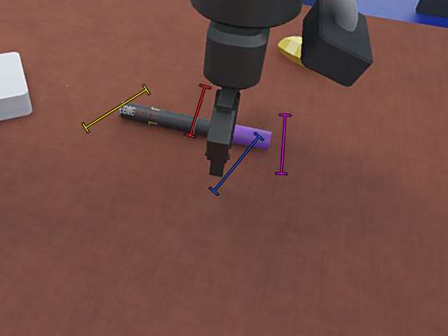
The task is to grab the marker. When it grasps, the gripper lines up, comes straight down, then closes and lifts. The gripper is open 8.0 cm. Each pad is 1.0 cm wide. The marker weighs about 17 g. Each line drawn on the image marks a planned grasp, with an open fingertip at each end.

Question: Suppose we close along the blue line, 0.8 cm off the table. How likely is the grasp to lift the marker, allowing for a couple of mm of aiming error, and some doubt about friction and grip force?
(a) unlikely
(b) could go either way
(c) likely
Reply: a
